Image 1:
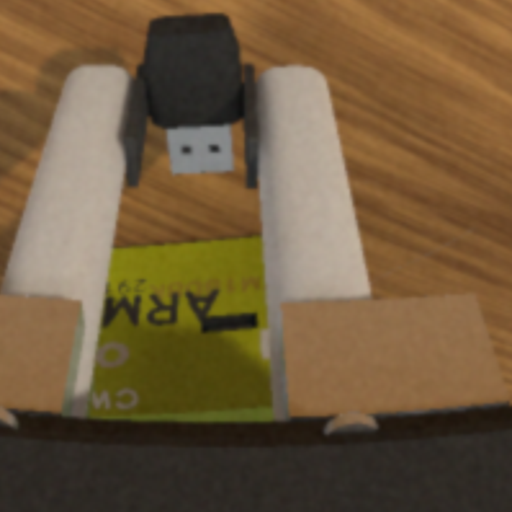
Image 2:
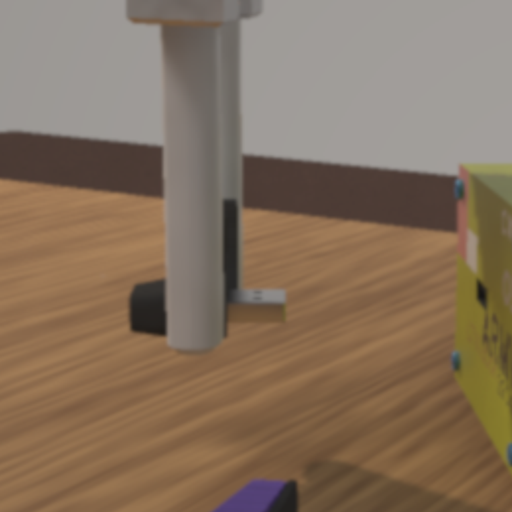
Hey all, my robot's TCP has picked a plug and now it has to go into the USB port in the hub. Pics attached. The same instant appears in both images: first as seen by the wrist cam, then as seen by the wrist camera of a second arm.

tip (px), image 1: (203, 166)
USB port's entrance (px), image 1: (229, 322)
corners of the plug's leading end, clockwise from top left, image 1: (172, 161), (233, 158), (234, 171), (171, 175)
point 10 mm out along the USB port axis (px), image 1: (223, 291)
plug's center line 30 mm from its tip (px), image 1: (189, 28)
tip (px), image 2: (285, 305)
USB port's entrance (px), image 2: (481, 294)
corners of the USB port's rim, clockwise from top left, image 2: (476, 276), (487, 289), (486, 312), (476, 298)
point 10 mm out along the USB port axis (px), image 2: (436, 295)
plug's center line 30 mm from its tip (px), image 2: (137, 307)
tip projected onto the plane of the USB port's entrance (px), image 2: (481, 301)
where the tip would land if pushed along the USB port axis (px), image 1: (229, 317)
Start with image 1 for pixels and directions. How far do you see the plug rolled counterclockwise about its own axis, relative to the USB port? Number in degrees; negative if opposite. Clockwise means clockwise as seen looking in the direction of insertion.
0
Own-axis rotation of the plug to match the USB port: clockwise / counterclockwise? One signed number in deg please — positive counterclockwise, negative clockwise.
0
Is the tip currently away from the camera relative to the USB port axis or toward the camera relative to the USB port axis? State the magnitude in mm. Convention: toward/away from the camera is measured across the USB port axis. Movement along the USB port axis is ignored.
away, 2 mm
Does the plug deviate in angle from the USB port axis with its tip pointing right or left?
left
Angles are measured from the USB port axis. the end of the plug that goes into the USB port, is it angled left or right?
left
